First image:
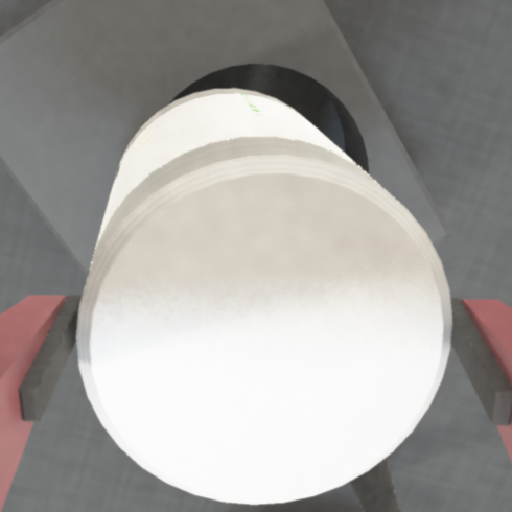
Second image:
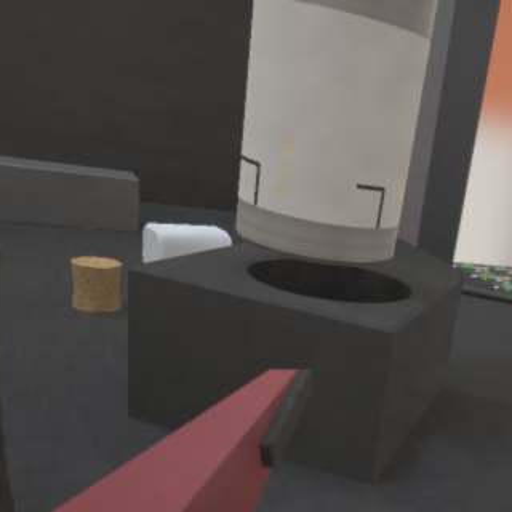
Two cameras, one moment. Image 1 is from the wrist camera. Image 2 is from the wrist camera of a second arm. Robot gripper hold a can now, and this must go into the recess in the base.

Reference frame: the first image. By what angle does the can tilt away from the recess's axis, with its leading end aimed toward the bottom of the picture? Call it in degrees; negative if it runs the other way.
0
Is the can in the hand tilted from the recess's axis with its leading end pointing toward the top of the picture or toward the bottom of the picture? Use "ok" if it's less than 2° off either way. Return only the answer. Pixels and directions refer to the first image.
ok
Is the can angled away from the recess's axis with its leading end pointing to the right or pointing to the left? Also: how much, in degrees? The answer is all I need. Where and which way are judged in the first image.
Left, 2°
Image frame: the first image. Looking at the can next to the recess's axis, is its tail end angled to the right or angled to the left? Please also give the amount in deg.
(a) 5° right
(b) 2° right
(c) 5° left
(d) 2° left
b
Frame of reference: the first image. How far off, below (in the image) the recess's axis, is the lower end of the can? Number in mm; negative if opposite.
3
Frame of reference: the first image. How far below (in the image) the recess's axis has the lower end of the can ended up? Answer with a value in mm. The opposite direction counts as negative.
3
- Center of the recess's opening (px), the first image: [255, 182]
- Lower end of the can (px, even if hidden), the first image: [227, 203]
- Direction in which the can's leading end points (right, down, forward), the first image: [-0.09, -0.36, 0.93]
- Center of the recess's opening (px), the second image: [331, 279]
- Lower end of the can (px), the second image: [316, 245]
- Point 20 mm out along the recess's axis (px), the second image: [338, 221]
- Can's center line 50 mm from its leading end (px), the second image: [336, 89]
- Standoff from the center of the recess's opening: 10 mm
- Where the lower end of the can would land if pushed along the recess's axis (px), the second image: [313, 274]
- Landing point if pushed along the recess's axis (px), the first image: [226, 194]
